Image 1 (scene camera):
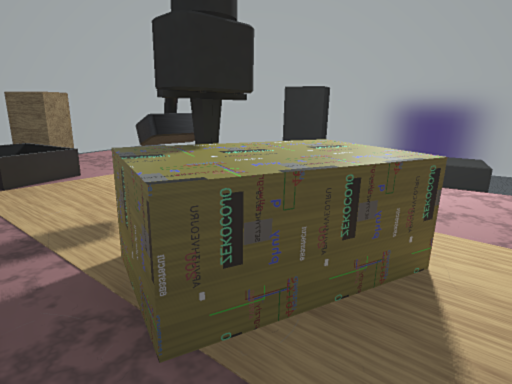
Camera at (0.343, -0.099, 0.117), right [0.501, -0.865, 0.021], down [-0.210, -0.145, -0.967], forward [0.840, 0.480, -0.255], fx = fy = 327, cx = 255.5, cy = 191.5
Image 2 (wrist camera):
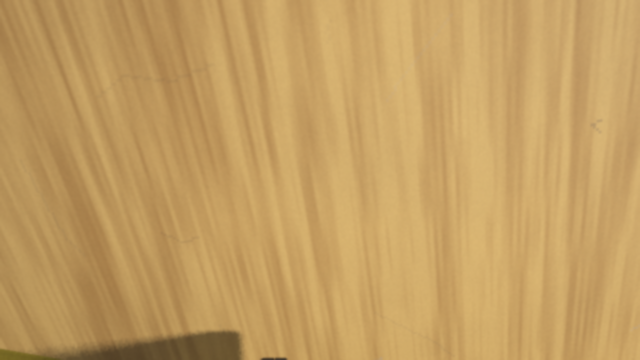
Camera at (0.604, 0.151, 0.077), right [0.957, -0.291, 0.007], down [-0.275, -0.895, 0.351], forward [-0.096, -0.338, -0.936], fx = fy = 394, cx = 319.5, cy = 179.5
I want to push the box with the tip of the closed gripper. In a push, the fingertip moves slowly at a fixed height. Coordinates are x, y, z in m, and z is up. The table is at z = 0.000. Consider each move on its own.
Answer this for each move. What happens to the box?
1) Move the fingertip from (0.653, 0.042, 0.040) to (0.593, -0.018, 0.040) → It slides, and turns clockwise by about 25° (seen from above).
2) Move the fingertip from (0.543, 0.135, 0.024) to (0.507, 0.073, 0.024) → It slides, and turns counterclockwise by about 10° (seen from above).
